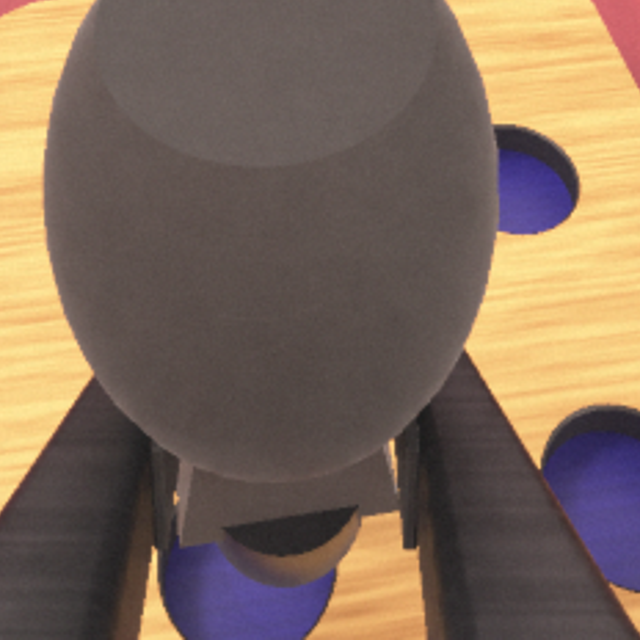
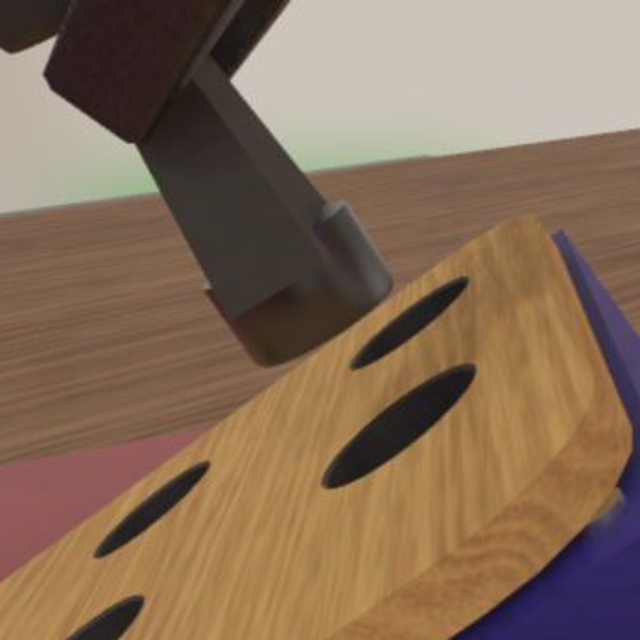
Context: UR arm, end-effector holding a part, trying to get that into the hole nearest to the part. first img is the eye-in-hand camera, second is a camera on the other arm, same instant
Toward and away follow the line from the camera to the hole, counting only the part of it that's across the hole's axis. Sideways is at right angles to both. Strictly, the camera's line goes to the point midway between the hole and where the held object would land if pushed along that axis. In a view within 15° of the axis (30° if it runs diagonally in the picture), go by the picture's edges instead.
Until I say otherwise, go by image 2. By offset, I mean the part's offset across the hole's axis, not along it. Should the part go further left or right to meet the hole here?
left
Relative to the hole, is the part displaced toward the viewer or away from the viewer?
Away from the viewer
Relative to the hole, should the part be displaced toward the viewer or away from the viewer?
Toward the viewer
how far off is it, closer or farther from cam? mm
farther, 5 mm
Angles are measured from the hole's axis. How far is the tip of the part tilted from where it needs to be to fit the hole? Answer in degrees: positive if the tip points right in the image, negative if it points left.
-5.6°
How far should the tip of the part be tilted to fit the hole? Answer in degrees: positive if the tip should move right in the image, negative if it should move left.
+5.6°
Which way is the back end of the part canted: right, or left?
It's canted right.
